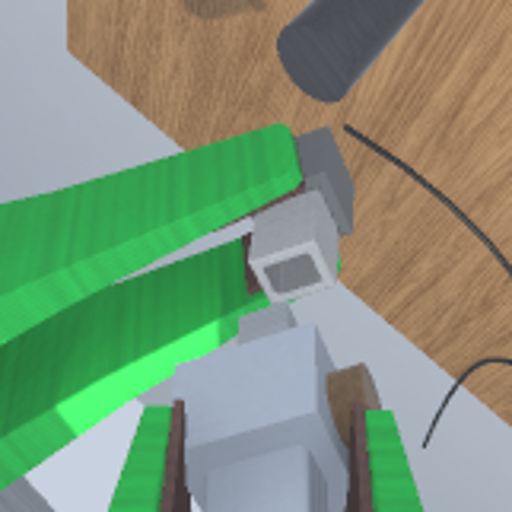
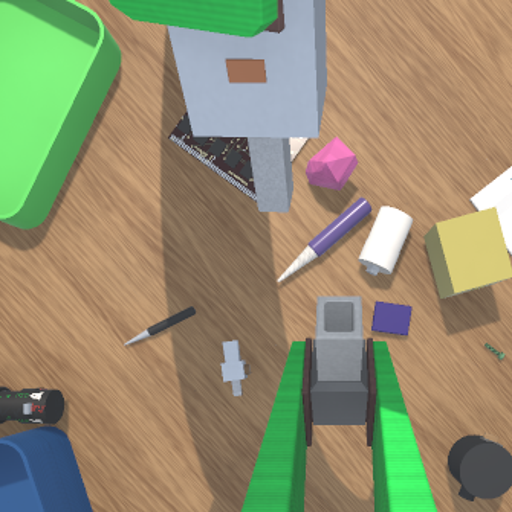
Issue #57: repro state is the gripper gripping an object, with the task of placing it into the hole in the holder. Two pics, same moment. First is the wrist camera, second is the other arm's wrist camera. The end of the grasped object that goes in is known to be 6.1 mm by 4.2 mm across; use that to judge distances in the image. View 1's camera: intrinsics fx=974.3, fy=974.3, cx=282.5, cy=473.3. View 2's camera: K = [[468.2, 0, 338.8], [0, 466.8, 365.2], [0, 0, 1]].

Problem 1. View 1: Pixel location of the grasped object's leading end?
(269, 322)

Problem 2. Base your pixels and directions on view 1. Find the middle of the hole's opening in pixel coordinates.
(292, 275)

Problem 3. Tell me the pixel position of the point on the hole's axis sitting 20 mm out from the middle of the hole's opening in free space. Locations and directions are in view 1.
(282, 371)

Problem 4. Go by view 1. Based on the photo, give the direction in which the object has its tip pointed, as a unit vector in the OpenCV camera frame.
[0.00, -0.72, 0.70]

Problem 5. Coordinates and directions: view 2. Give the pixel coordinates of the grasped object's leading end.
(276, 200)

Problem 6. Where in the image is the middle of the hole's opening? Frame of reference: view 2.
(339, 315)

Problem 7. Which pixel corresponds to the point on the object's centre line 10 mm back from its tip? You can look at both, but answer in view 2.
(268, 127)

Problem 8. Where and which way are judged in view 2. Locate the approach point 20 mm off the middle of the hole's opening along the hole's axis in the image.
(339, 220)

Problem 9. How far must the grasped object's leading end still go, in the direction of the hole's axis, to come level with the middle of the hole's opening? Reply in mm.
21 mm

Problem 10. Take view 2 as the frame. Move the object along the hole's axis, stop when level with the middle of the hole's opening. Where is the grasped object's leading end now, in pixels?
(289, 305)

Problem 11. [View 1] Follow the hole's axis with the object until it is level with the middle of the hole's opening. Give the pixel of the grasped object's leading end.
(282, 219)

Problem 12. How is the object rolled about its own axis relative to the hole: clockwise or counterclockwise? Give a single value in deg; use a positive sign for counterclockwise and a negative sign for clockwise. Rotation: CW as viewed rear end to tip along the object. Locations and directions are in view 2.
-2

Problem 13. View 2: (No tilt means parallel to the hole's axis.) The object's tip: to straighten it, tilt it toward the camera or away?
Away, by 4°.

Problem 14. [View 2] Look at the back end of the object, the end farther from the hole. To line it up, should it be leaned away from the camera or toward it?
Toward it

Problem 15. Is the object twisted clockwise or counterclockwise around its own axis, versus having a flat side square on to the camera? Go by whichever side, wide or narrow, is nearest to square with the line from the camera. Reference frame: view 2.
clockwise

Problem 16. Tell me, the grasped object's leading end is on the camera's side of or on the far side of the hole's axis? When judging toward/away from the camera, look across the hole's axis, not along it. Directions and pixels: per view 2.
far side

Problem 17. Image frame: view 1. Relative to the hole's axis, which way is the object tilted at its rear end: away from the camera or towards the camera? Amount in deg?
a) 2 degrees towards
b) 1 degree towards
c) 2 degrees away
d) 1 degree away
a

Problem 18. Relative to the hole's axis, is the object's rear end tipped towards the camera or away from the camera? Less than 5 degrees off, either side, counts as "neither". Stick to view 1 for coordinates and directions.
neither

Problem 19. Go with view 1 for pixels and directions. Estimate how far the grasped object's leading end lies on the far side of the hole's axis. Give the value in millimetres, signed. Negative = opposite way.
-9

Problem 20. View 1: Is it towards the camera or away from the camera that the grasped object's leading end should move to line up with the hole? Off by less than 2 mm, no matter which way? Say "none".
away

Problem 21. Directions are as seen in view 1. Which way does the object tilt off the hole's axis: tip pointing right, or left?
left

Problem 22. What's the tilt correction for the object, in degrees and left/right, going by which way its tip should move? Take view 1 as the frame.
4° right
